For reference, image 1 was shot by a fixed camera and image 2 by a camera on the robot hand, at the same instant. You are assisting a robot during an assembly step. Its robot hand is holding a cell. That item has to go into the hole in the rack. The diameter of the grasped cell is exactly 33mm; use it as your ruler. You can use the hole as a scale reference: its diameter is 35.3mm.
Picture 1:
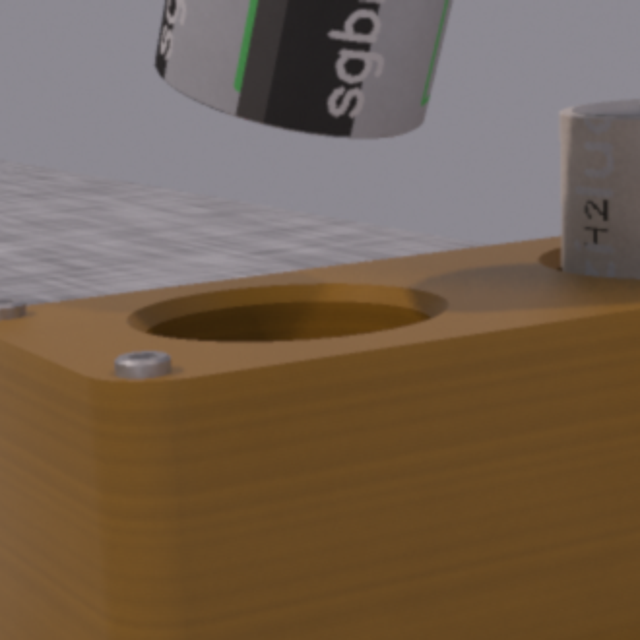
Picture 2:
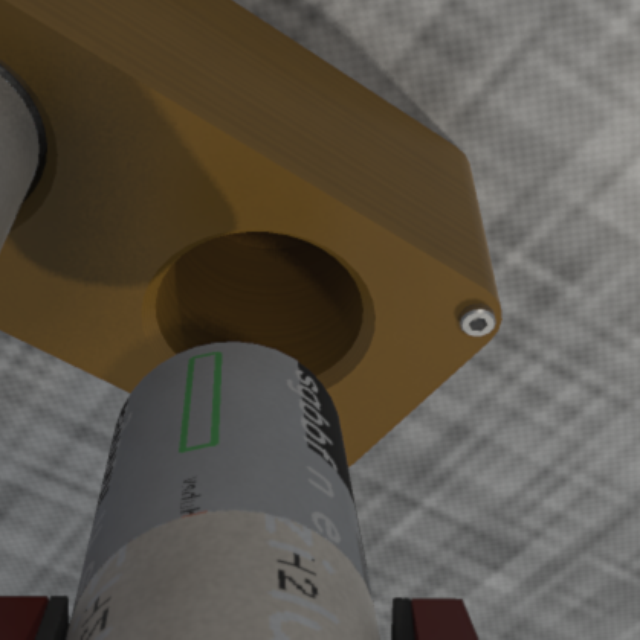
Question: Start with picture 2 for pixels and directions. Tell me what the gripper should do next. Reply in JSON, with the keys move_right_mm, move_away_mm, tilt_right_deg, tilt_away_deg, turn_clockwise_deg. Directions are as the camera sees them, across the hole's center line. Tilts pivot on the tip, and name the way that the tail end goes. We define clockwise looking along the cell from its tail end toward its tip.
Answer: {"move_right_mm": 2.8, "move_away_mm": 0.1, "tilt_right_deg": -3, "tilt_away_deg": 19, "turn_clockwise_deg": 0}
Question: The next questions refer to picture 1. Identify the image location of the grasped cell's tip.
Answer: (290, 90)
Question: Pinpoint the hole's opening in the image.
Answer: (287, 310)
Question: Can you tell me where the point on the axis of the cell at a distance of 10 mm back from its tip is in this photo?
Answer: (306, 9)
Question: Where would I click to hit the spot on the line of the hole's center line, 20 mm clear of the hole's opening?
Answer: (279, 145)
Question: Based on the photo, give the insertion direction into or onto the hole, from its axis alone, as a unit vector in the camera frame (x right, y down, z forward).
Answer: [0.05, 0.97, 0.25]
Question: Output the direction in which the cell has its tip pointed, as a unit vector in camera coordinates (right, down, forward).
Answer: [-0.20, 0.87, 0.45]
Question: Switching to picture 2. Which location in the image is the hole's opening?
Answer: (258, 321)
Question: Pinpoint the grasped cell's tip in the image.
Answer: (228, 446)
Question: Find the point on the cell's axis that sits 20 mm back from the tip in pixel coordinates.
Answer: (227, 533)
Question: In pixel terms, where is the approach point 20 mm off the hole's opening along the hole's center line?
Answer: (250, 414)
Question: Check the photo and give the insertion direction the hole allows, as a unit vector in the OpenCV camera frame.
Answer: [-0.02, -0.50, 0.86]
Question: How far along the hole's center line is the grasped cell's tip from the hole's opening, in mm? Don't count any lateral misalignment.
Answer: 26.2 mm
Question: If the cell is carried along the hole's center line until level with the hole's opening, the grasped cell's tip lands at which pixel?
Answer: (242, 320)
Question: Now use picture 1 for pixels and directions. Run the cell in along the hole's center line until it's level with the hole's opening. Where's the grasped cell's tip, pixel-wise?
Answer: (300, 306)
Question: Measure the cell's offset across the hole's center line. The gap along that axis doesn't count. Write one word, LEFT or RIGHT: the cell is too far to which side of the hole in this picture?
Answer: RIGHT
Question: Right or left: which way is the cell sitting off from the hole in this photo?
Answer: right
